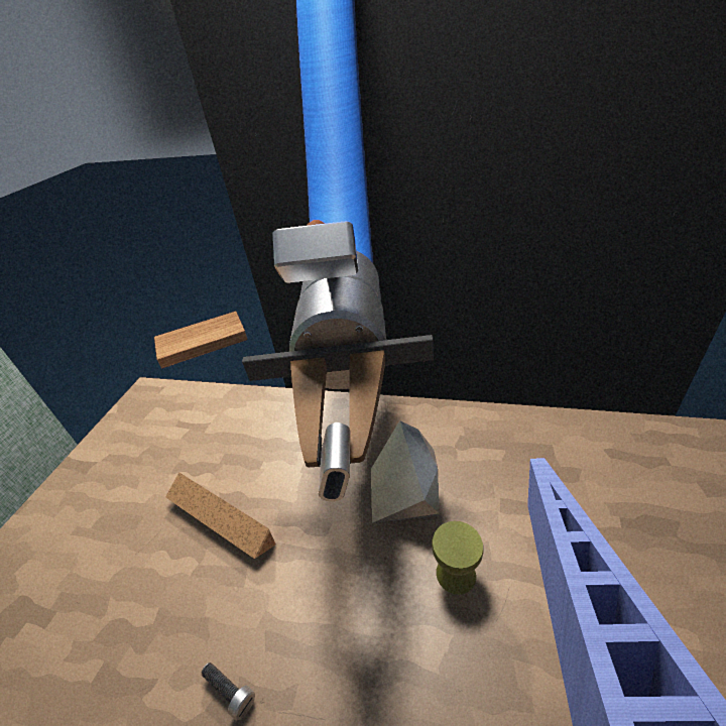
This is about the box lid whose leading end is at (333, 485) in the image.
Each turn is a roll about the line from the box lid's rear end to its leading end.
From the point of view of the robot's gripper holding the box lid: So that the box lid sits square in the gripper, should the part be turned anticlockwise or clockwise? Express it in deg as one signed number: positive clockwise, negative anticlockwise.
19
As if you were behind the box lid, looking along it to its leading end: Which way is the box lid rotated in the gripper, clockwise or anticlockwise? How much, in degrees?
19 degrees anticlockwise
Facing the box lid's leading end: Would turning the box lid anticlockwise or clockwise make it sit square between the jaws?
anticlockwise
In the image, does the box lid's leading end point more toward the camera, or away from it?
toward
